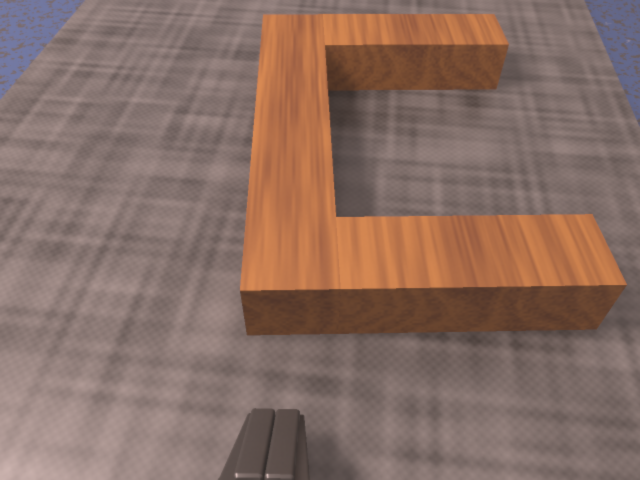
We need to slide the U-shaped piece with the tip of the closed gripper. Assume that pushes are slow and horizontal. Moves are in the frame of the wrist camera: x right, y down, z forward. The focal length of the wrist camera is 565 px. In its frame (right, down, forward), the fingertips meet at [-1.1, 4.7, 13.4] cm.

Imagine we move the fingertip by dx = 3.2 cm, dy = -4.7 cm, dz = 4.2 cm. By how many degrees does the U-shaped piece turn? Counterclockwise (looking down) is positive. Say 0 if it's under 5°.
6

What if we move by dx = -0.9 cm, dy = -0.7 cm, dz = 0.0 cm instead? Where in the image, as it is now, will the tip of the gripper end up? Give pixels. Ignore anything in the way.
[236, 408]
